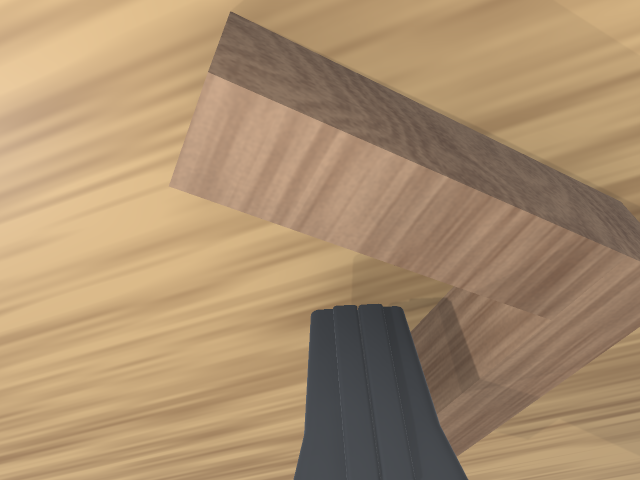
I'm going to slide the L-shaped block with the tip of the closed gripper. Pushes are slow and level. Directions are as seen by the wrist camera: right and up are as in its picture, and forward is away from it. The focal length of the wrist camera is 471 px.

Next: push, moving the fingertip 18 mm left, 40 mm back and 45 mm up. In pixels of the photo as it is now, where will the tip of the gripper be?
[263, 95]

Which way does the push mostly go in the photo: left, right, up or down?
up

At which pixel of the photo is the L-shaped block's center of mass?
[453, 284]

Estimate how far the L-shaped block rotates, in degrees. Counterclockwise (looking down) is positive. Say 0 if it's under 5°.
-18
